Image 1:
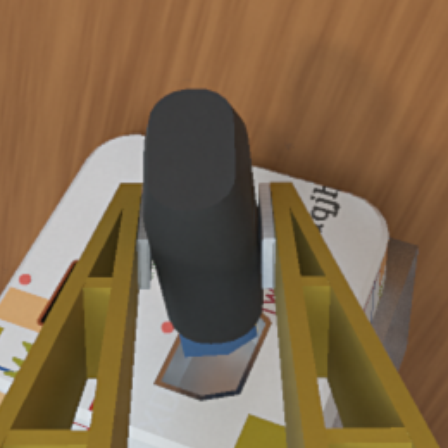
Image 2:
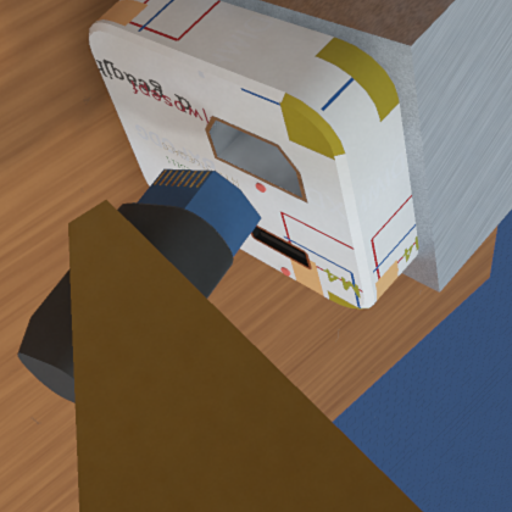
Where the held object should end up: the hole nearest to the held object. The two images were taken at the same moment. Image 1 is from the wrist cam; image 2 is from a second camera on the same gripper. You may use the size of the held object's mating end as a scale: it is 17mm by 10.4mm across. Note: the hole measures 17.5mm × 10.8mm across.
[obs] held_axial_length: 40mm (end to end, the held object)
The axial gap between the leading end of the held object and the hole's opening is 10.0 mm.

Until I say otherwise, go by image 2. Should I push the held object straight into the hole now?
Not yet. Tilt the held object's back end 6° left and 4° away from the camera, pivoting on its leading end. Turn it 23° clockwise, as seen from its back end. Move the held object 1.1 mm right. Then slide it straight in.
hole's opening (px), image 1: (217, 344)
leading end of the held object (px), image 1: (220, 301)
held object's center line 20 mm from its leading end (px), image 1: (206, 230)
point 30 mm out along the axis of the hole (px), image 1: (208, 220)
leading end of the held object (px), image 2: (206, 191)
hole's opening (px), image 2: (252, 155)
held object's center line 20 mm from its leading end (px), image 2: (135, 283)
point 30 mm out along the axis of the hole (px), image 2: (128, 280)
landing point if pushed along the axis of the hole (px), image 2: (246, 151)
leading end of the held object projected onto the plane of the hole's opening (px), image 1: (222, 339)

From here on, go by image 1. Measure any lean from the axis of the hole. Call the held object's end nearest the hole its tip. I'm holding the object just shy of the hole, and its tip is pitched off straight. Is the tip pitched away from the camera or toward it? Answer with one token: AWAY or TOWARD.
AWAY
